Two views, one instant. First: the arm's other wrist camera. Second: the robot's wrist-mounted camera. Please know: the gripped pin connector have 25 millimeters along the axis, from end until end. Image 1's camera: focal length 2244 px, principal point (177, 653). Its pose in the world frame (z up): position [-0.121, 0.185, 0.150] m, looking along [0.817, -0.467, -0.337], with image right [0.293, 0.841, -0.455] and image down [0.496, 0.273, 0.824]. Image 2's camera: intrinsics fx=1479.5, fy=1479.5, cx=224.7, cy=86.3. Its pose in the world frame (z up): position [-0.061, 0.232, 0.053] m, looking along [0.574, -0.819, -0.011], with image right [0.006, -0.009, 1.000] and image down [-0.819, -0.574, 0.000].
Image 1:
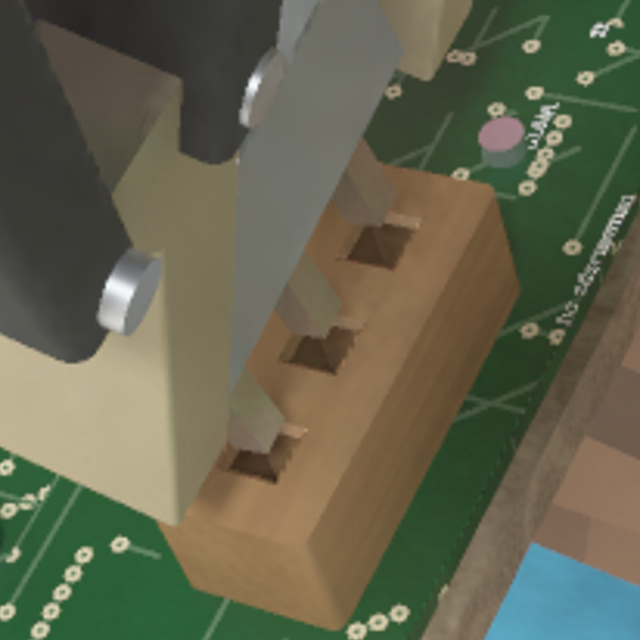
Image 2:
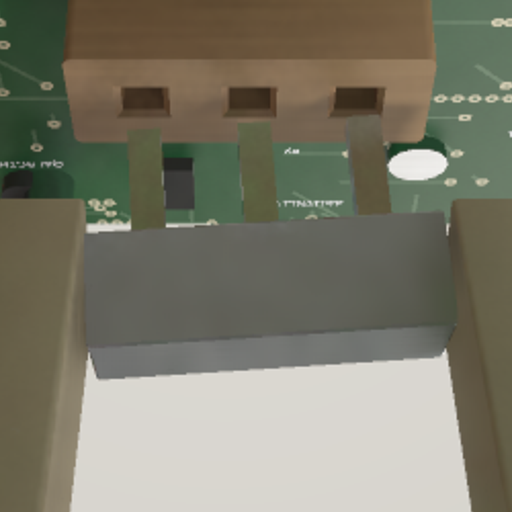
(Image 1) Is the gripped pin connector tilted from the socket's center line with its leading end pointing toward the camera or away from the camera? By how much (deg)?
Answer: Toward, 3.7 deg

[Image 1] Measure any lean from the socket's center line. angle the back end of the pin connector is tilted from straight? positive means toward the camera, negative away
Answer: -3.7°

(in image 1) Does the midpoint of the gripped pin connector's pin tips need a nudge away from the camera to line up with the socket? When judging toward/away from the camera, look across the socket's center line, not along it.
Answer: Yes

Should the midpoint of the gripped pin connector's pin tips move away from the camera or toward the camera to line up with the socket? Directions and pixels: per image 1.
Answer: Away

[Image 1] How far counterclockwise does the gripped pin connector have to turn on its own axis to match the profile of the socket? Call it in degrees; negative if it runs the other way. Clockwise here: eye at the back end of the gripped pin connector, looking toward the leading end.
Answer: 0.0

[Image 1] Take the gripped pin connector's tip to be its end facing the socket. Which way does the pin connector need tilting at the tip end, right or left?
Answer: Left
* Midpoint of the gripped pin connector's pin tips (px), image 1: (317, 319)
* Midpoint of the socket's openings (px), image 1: (321, 341)
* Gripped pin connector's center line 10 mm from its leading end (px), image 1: (267, 248)
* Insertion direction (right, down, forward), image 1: [0.29, 0.50, 0.82]
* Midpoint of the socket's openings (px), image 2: (249, 102)
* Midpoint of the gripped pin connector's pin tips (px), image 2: (253, 128)
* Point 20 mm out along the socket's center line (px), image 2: (249, 260)
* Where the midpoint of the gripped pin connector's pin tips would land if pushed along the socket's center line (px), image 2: (253, 97)
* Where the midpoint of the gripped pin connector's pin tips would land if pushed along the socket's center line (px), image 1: (328, 347)
